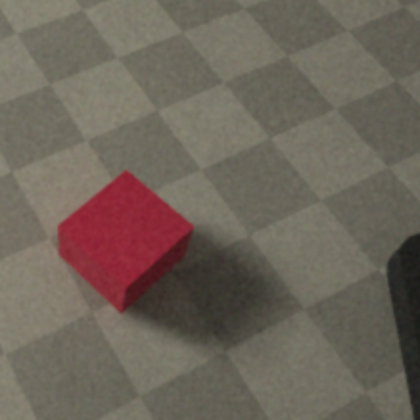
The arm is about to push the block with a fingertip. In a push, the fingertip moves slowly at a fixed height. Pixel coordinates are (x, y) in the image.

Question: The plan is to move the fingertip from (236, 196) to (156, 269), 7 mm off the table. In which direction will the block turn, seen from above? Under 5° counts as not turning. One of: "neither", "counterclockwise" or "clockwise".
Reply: clockwise
